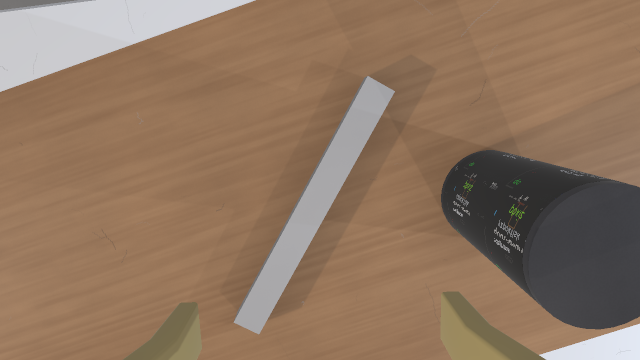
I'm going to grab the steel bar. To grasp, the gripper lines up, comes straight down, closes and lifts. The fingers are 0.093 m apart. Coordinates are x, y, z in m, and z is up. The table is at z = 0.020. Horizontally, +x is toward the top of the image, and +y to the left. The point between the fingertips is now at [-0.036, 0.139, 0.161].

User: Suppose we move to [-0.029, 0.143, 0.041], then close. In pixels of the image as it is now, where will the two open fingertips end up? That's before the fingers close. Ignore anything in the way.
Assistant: [241, 221] and [381, 216]

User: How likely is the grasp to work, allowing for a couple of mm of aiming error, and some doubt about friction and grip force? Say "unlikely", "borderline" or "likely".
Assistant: unlikely

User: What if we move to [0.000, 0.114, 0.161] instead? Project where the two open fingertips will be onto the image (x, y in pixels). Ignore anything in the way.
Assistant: [264, 235] and [514, 225]

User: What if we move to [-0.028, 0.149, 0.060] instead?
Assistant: [226, 227] and [375, 222]

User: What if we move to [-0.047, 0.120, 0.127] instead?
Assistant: [261, 308] and [457, 300]

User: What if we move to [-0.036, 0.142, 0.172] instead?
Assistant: [181, 344] and [442, 333]

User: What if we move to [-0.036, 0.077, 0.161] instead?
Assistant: [362, 324] and [600, 314]
